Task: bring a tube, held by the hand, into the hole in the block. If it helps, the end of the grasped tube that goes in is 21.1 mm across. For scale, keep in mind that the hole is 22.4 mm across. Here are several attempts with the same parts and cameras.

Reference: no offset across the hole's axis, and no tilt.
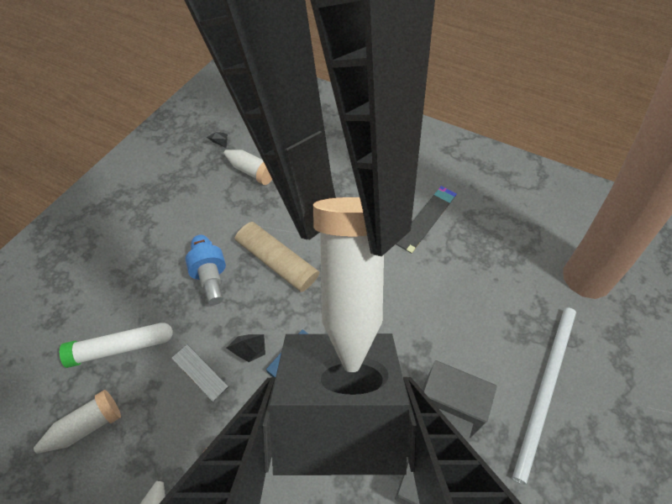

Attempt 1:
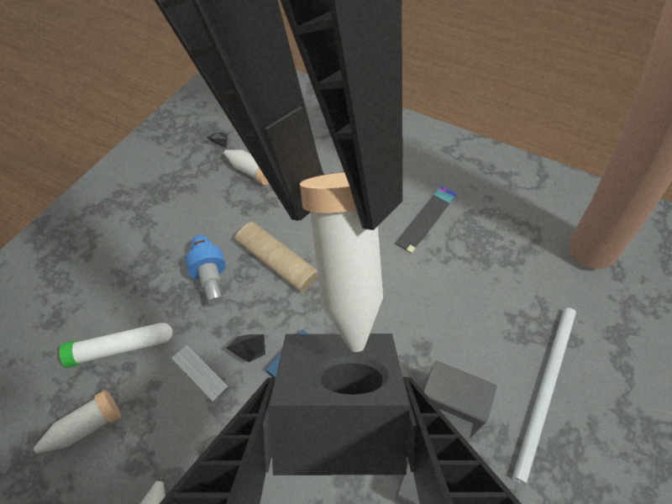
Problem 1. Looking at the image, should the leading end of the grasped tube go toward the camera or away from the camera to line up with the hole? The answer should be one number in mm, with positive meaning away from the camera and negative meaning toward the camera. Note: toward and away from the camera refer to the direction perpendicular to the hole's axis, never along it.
1
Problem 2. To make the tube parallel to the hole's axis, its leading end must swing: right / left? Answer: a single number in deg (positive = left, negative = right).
5
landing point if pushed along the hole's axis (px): (356, 375)

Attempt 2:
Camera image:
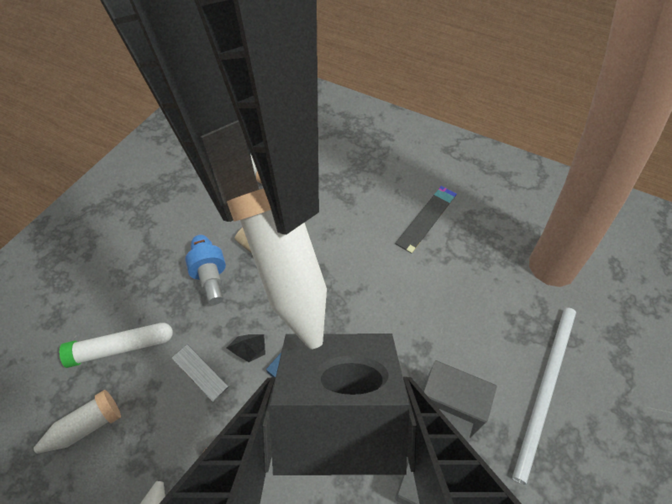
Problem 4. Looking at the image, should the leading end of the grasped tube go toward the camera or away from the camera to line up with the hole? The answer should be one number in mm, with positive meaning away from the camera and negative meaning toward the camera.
-6
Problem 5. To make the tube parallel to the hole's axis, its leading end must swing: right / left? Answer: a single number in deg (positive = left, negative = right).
18
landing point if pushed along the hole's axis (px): (316, 365)

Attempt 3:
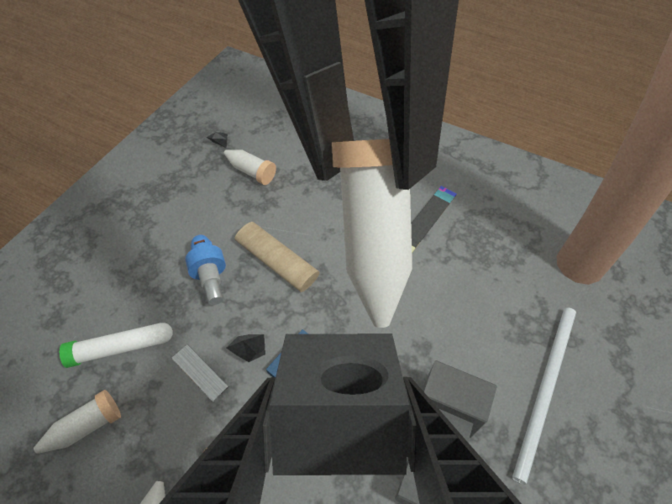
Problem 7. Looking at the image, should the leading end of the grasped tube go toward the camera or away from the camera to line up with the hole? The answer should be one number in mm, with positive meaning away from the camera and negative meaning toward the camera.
7
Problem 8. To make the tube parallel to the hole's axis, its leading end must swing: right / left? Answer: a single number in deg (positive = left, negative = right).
3
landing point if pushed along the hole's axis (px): (380, 385)

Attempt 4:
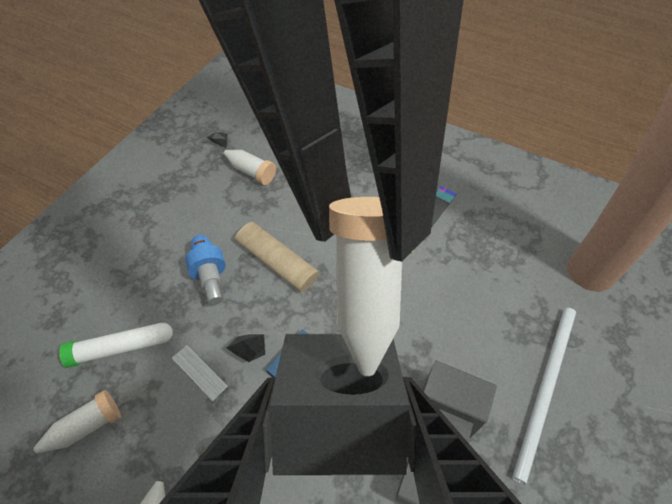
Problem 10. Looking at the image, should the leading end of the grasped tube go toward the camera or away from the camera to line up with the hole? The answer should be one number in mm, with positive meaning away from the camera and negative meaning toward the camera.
3
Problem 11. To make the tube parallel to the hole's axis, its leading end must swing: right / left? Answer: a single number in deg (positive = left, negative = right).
0
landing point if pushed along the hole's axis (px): (367, 379)

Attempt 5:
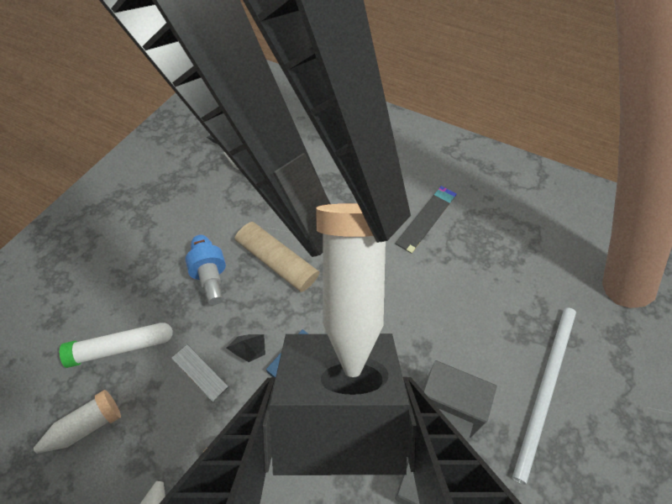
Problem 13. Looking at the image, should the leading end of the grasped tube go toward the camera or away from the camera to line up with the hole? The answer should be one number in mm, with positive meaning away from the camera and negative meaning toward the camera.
0
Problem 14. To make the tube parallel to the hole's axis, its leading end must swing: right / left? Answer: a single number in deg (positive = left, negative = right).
0
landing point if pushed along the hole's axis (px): (352, 374)

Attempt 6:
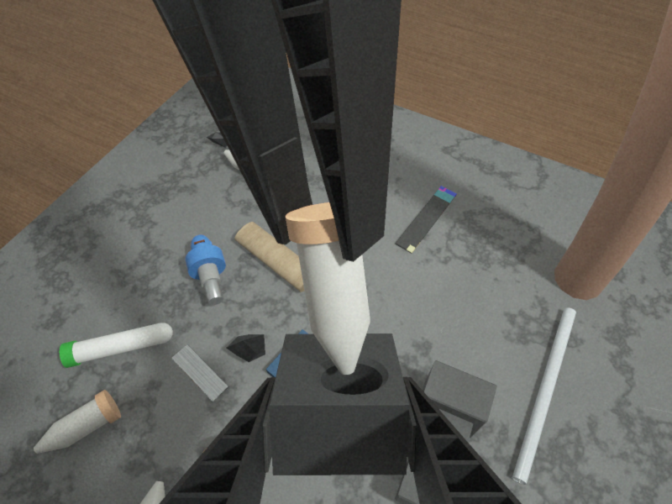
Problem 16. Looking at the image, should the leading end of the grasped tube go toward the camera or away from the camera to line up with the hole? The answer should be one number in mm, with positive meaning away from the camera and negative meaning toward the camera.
-1
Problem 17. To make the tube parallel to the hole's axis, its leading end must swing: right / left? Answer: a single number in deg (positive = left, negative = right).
7
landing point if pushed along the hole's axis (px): (347, 371)

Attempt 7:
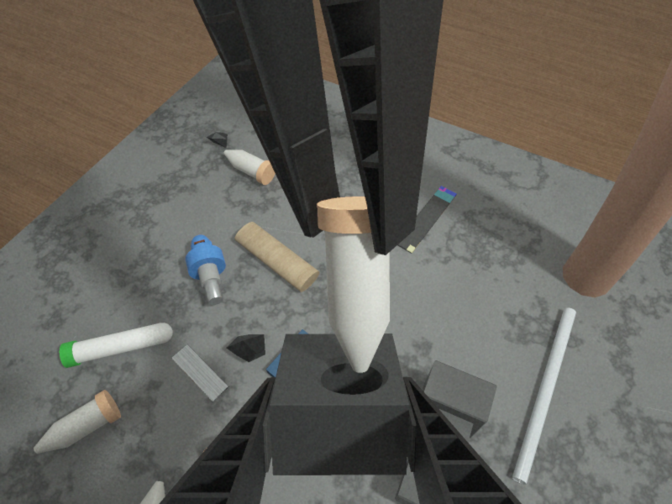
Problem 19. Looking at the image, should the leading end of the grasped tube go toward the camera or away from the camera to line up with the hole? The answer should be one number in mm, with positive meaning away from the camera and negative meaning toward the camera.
1
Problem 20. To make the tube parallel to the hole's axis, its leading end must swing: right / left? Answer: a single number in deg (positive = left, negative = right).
2
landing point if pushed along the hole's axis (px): (360, 375)
